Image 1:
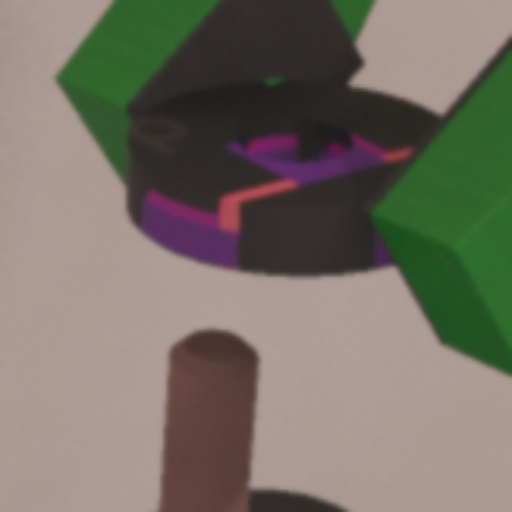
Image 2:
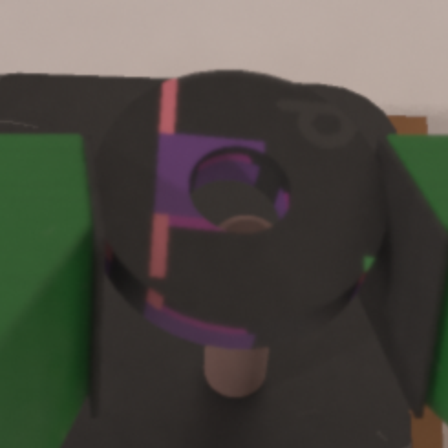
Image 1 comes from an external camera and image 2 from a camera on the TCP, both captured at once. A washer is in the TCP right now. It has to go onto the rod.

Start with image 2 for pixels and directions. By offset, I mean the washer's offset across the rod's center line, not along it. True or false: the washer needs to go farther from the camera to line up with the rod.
True
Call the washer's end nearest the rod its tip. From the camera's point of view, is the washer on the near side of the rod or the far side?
The near side.
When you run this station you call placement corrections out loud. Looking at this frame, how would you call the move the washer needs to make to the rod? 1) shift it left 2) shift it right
2
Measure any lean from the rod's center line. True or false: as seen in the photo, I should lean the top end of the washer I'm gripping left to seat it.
True
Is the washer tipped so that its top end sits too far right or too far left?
right
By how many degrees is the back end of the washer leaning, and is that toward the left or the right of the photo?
6°, toward the right.
